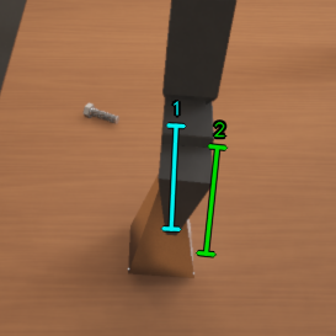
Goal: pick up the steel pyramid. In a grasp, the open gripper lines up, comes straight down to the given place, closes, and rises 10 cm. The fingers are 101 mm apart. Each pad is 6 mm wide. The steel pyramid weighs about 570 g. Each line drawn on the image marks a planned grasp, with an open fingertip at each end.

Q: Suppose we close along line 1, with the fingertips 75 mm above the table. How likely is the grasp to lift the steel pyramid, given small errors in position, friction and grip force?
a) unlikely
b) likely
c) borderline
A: b
